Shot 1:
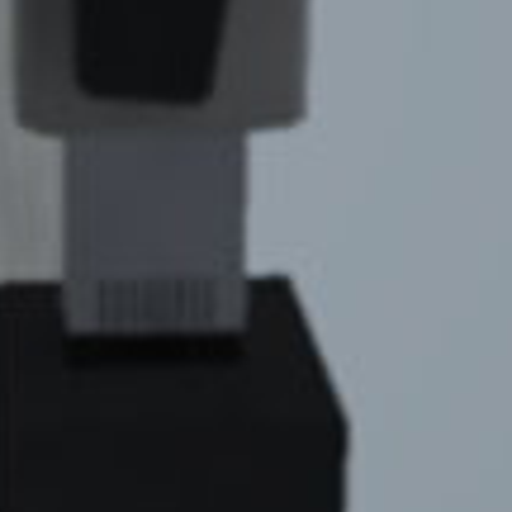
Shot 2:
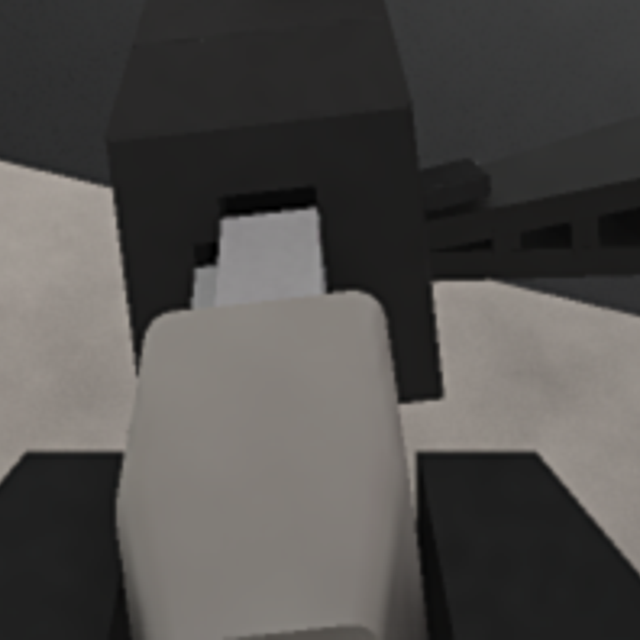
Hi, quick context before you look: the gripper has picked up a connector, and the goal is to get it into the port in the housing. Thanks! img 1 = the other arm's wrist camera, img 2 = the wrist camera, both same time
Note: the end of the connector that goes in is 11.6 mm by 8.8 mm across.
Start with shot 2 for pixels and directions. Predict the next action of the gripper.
It's lined up and straight, so push it straight in.
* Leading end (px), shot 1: [151, 312]
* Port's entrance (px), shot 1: [152, 342]
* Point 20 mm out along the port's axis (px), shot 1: [154, 61]
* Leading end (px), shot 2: [279, 291]
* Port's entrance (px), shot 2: [276, 271]
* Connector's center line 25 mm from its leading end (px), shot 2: [281, 597]
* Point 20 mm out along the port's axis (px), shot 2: [278, 482]
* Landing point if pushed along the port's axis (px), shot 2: [278, 272]
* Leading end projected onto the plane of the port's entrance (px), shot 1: [151, 343]
